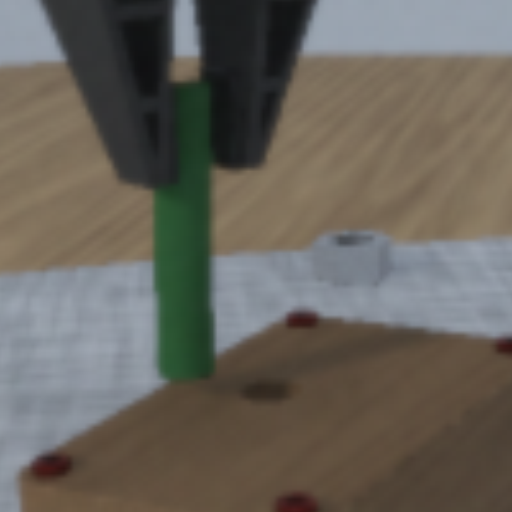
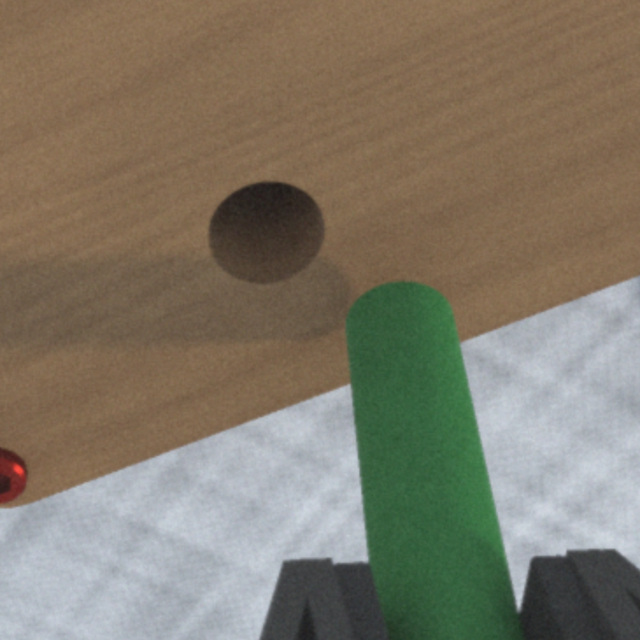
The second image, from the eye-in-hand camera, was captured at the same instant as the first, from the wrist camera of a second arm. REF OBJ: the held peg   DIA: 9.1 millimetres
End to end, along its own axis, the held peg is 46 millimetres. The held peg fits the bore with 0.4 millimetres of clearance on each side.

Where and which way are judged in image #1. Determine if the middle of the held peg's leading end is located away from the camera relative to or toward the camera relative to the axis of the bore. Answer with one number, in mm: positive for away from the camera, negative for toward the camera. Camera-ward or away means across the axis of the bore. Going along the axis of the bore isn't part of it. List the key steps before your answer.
Image #1: leading end at (186, 375), bore at (270, 391)
Image #2: leading end at (398, 320), bore at (266, 233)
Let g be the gap along the axis, d the offset away from image #1's camera, and s the offset to the right in image #1
s ≈ -13.0 mm
In image #1 it looks 3.3 mm out along the axis: 0.94 g + 0.33 d + 0.01 s = 3.3
In image #2 it looks 9.3 mm across the axis (right is positive): -0.72 d - 0.7 s = 9.3
Solving: g = 3.7 mm, d = -0.3 mm
Final answer: -0.3

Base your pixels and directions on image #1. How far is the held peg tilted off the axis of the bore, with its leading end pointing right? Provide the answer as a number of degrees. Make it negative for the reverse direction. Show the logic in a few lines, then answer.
Leading end at (186, 375)
30 mm back along its center line: (181, 184)
If it were straight, that would be at (174, 188)
The difference has a component of 7.4 px right
At about 6.58 px/mm, that's 7.4 / 6.58 = 1.1 mm
Its rear end leans asin(1.1 / 30) = 2° that way, so its leading end points left
Final answer: -2

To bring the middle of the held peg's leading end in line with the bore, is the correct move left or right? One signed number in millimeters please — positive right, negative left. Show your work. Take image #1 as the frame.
Leading end at (186, 375), bore at (270, 391)
Gap along the axis ≈ 3.8 mm
Pushed straight in, it lands at (188, 398)
Its miss has a component of 82.2 px left
Scale that way ≈ 6.32 px/mm
Offset = 82.2 / 6.32 = 13.0 mm
Final answer: 13.0

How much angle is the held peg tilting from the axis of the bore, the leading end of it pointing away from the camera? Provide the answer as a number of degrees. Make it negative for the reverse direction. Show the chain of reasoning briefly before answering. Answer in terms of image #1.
If it were straight, the held peg would be seen about 71° from end-on
It's seen about 78° from end-on
Its rear end leans 78 - 71 = 7° away from the camera, so its leading end points toward the camera
Final answer: -7

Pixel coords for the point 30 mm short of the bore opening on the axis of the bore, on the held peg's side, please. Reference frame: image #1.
(261, 206)

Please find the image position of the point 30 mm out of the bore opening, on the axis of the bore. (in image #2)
(318, 465)

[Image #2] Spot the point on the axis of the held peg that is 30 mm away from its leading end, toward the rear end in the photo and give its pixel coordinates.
(443, 604)

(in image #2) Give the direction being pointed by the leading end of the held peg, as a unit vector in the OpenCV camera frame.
[0.08, -0.61, 0.79]

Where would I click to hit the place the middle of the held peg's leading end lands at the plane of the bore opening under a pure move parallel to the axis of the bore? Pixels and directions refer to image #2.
(389, 296)

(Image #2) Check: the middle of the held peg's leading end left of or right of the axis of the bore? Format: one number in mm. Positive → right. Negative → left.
8.6
